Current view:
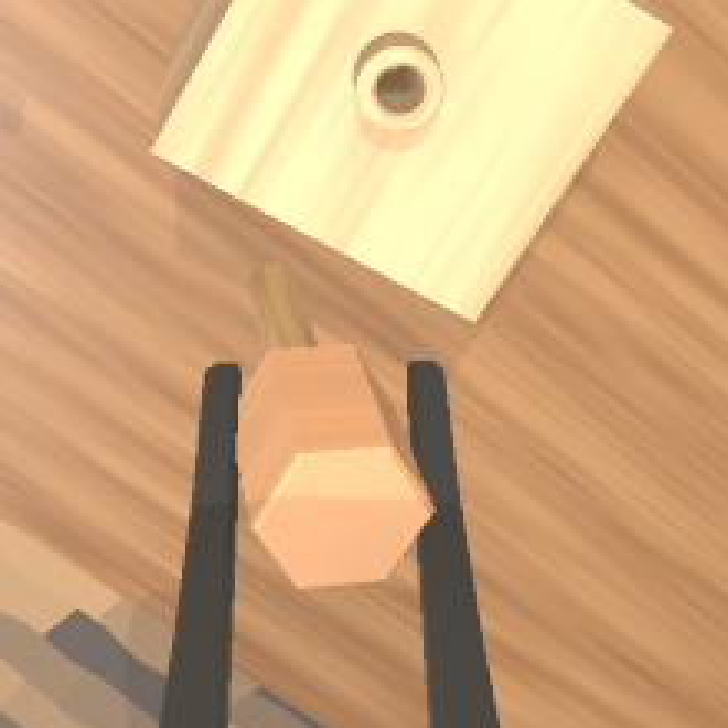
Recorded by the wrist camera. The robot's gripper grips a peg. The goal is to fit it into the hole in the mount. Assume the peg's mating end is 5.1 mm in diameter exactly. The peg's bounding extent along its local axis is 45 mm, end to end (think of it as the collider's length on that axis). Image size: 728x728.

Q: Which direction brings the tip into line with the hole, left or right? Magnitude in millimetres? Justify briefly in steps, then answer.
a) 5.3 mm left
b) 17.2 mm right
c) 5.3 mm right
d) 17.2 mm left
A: Tip at (272, 283), hole at (401, 91)
Gap along the axis ≈ 24.5 mm
Pushed straight in, it lands at (270, 203)
Its miss has a component of 144.7 px left
Scale that way ≈ 8.41 px/mm
Offset = 144.7 / 8.41 = 17.2 mm
Final answer: b

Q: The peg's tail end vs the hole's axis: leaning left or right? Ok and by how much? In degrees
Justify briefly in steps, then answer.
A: Tip at (272, 283)
30 mm back along its center line: (316, 427)
If it were straight, that would be at (274, 416)
The difference has a component of 39.3 px right
At about 11.22 px/mm, that's 39.3 / 11.22 = 3.5 mm
Its tail end leans asin(3.5 / 30) = 7° that way, so its tip points left
Final answer: right, 7°

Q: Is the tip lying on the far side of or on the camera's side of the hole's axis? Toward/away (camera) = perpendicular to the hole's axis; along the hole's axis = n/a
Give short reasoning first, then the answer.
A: Tip at (272, 283), hole at (401, 91)
Gap along the axis ≈ 24.5 mm
Pushed straight in, it lands at (270, 203)
Its miss has a component of 92.5 px away from the camera
Scale that way ≈ 8.05 px/mm
Offset = 92.5 / 8.05 = 11.5 mm
Final answer: far side

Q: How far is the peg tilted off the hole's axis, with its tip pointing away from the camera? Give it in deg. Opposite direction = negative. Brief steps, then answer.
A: If it were straight, the peg would be seen about 23° from end-on
It's seen about 27° from end-on
Its tail end leans 27 - 23 = 4° away from the camera, so its tip points towards the camera
Final answer: -4
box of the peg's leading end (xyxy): [248, 261, 295, 304]
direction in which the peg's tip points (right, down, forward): [-0.16, -0.48, 0.86]
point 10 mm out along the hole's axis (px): (408, 116)
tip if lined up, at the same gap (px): (420, 158)
